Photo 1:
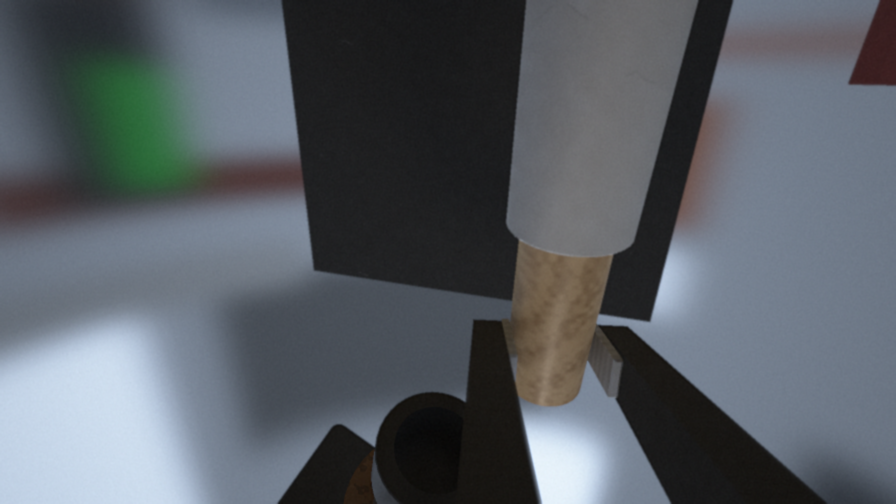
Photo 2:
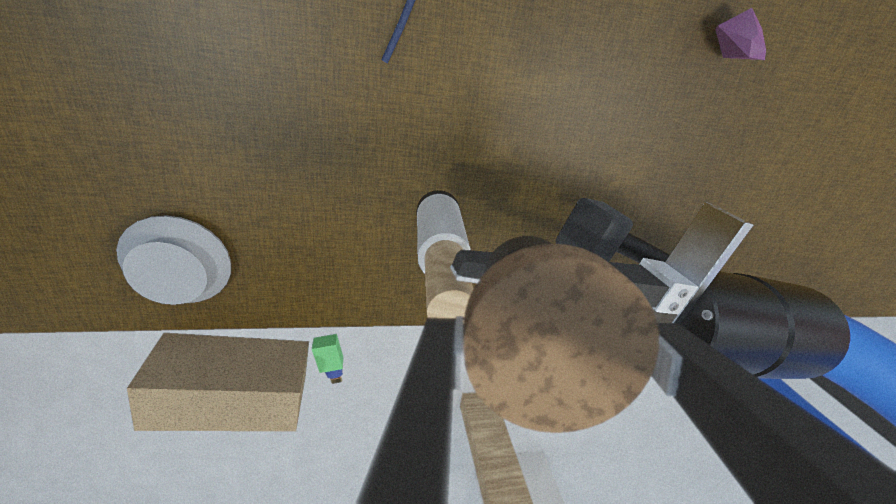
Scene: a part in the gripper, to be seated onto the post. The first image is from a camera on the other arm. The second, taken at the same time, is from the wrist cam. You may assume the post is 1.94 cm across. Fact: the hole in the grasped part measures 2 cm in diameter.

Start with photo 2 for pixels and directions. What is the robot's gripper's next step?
Tilt the part's tail end 3° right and 14° away from the camera, pivoting on its leading end. Shift the part 28.9 mm left and 11.6 mm away from the camera. Then slide it straight on.
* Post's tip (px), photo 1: (542, 376)
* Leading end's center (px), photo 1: (436, 447)
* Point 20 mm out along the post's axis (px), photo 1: (533, 427)
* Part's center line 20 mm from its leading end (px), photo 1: (425, 480)
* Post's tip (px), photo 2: (452, 311)
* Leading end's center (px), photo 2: (525, 276)
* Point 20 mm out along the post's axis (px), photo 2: (457, 347)
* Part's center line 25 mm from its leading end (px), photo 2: (538, 303)
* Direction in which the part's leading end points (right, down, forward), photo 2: [0.04, -0.26, 0.96]
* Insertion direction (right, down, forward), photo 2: [-0.08, -0.47, 0.88]
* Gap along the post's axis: 7.1 mm
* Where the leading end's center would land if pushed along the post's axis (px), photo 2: (520, 265)
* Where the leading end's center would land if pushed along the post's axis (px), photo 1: (436, 426)

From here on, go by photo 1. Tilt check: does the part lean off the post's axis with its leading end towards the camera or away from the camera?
Towards

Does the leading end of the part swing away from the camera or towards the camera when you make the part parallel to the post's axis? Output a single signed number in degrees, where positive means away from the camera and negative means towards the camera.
9
